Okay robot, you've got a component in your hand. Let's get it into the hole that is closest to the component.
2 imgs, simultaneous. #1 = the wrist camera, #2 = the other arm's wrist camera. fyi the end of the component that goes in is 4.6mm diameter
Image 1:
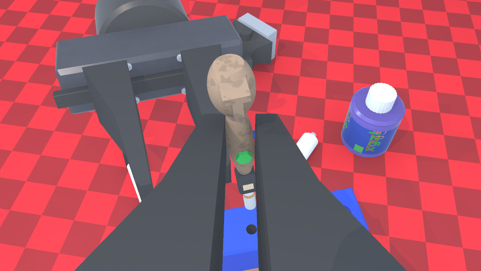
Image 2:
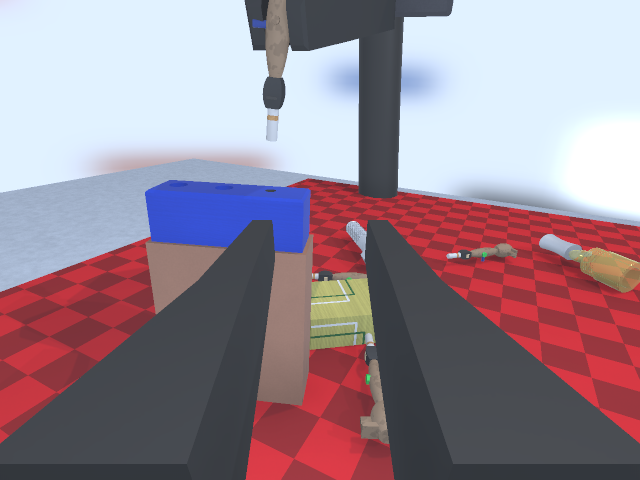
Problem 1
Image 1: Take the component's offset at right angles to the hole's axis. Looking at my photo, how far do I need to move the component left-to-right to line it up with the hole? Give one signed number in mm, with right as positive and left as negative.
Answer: +0.9 mm

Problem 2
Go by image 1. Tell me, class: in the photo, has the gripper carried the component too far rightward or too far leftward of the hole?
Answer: It has carried it too far leftward.

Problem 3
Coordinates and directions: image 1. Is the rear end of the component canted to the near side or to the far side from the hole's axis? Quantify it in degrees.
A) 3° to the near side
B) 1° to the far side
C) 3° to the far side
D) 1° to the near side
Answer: C

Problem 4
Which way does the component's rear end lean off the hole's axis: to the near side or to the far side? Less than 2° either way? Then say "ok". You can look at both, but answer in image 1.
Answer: Far side

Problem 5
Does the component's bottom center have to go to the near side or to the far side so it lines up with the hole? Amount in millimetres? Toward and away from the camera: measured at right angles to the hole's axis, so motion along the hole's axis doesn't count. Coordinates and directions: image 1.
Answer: 0.4 mm to the near side

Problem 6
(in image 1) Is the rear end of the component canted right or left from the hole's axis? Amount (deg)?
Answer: 6° left
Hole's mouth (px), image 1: (251, 229)
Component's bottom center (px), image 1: (250, 205)
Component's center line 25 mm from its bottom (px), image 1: (244, 168)
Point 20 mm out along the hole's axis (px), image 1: (252, 208)
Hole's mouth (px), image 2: (270, 190)
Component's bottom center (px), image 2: (271, 140)
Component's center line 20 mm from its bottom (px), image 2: (274, 89)
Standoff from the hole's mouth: 21.9 mm
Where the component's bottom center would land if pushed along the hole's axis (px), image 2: (272, 191)
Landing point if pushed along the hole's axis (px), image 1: (249, 228)
